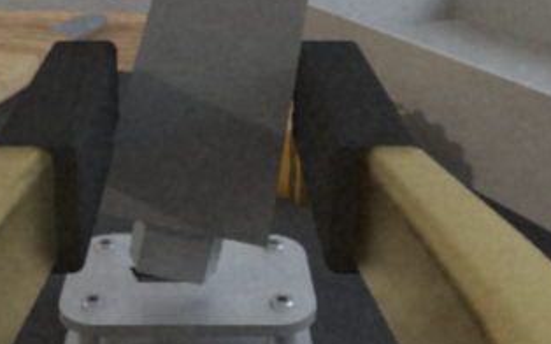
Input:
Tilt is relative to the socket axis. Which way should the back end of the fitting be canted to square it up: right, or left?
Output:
It should be canted left.
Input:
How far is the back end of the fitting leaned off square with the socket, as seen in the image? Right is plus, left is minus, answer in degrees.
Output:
12°
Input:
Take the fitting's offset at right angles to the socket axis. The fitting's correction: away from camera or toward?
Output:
Away from the camera.
